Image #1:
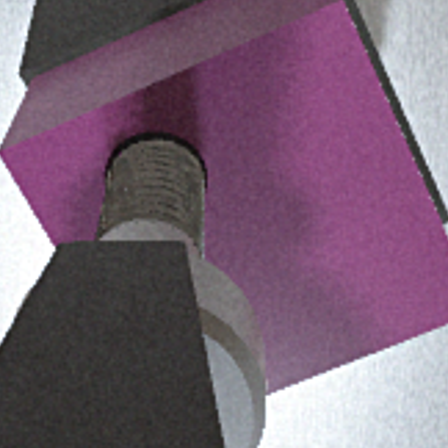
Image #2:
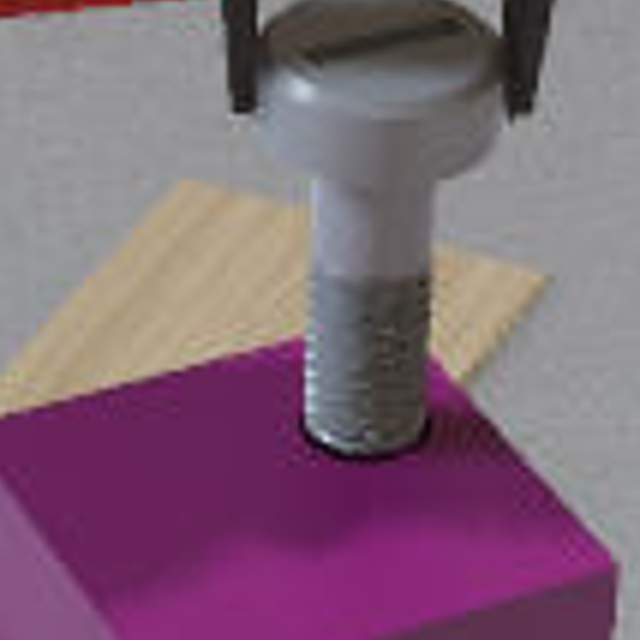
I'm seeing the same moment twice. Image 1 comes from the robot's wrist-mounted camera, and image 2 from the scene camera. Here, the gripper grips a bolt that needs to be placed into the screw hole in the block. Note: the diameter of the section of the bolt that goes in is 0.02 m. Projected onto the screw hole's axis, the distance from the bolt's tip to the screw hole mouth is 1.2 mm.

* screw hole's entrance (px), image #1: (156, 178)
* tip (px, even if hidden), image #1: (156, 182)
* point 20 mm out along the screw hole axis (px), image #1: (150, 227)
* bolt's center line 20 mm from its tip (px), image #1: (150, 231)
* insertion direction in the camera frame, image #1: [-0.02, -0.32, 0.95]
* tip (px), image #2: (364, 419)
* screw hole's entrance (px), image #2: (364, 424)
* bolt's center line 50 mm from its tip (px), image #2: (376, 156)
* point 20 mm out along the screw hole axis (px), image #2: (369, 322)
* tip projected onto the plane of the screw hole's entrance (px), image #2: (363, 425)
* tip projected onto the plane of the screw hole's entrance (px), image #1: (157, 179)
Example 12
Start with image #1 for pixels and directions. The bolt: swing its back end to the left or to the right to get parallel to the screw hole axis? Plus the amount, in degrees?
0 degrees
